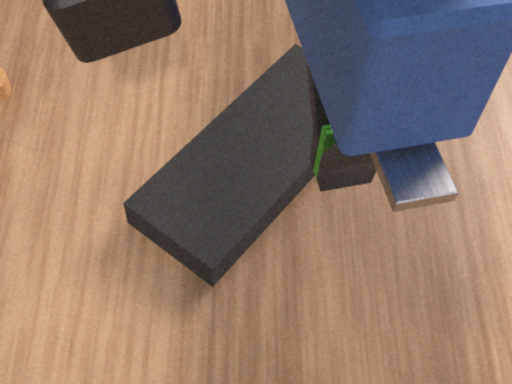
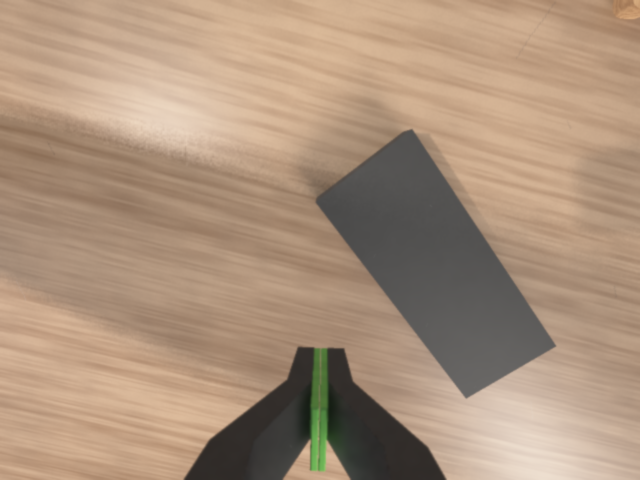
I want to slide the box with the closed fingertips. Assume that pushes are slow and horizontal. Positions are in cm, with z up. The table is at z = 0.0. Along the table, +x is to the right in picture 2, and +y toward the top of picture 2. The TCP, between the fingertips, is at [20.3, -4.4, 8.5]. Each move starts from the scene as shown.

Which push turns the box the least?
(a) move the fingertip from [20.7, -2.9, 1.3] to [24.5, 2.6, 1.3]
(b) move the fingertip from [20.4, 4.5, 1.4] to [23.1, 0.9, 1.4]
(b)
